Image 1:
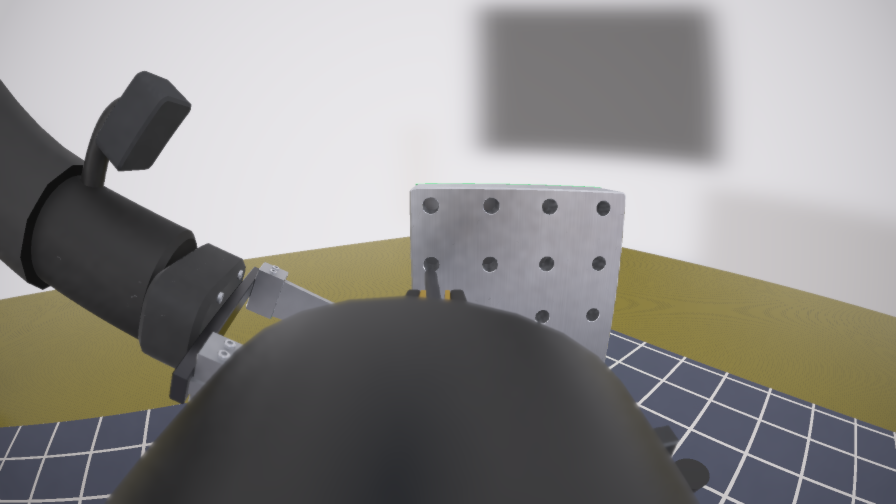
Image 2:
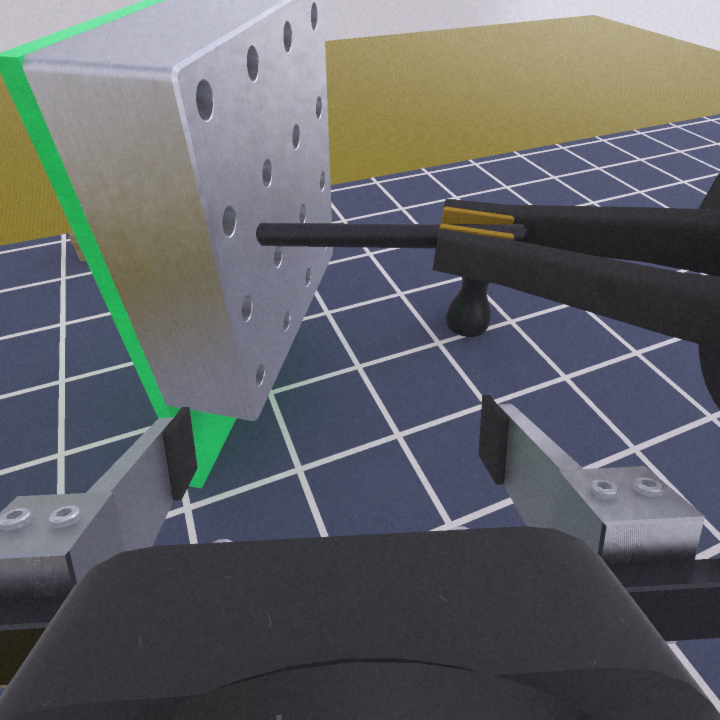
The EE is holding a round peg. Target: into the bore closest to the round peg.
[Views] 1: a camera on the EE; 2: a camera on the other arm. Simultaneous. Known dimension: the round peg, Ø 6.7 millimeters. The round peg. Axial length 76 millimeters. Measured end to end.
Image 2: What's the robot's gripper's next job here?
Swing the round peg's back end 5.8° down in the image, pivoting on its tip. Move the round peg 2.7 mm up in the image and 1.7 mm closer to the camera. Then guide it straight in.
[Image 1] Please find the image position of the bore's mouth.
[431, 264]
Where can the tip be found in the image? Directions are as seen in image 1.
[430, 274]
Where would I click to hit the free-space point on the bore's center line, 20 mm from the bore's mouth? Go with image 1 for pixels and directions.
[429, 275]
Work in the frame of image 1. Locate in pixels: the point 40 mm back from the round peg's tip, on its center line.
[432, 294]
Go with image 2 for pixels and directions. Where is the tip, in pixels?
[258, 234]
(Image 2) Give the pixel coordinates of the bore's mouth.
[229, 221]
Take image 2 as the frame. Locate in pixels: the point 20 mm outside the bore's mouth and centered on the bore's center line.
[294, 229]
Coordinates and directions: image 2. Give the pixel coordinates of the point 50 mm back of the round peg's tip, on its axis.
[428, 236]
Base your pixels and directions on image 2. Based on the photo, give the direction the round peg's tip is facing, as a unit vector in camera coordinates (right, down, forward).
[-0.99, -0.05, 0.15]
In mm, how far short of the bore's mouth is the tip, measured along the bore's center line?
8.7 mm
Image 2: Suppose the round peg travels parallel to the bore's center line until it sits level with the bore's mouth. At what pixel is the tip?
[231, 231]
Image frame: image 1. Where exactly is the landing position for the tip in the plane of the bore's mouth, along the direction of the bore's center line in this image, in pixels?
[431, 270]
